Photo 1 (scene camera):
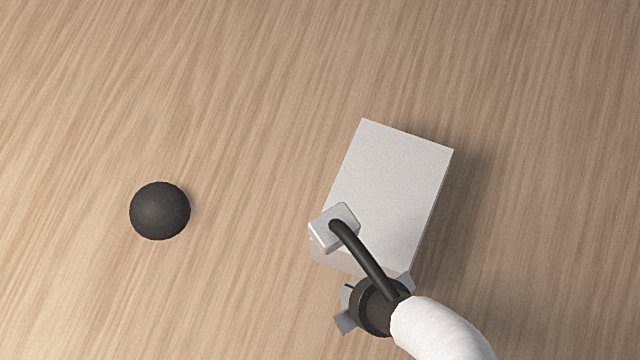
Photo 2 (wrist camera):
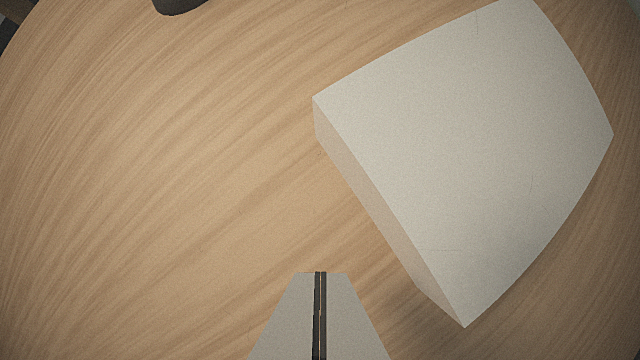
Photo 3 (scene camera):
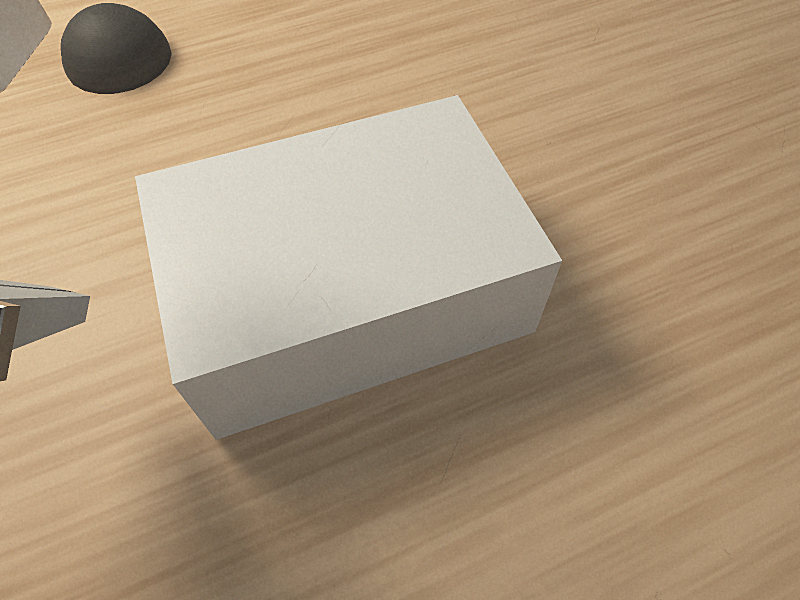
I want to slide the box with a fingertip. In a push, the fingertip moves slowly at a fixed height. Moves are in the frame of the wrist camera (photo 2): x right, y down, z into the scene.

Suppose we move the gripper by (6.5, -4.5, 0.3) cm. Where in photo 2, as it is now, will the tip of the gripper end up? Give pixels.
(479, 157)

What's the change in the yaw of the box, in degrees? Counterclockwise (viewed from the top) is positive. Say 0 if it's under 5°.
0

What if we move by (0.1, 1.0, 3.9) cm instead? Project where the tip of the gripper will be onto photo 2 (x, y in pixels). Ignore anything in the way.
(321, 270)

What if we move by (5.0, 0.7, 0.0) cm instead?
(446, 289)

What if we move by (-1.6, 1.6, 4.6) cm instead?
(290, 275)

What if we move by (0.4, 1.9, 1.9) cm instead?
(329, 302)
